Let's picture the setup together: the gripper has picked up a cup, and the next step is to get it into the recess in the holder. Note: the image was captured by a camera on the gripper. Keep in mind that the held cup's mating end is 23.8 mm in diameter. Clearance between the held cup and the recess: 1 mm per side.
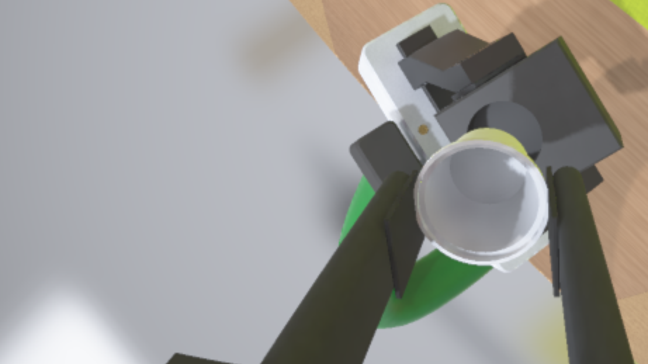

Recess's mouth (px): (504, 138)
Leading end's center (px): (488, 168)
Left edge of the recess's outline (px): (466, 137)
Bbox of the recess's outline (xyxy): [466, 101, 542, 175]
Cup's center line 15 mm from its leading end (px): (484, 187)
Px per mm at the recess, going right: 2.9
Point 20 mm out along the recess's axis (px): (493, 154)
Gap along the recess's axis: 27.8 mm
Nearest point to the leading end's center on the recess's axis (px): (489, 161)
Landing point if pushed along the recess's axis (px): (503, 144)
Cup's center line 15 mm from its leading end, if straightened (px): (477, 184)
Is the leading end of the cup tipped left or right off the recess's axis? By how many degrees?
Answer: 7° left
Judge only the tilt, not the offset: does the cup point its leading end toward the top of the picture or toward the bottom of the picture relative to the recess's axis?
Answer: Up
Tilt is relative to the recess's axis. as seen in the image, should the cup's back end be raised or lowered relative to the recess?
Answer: it should be raised.
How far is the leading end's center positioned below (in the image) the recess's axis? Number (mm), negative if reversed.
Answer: 1.9
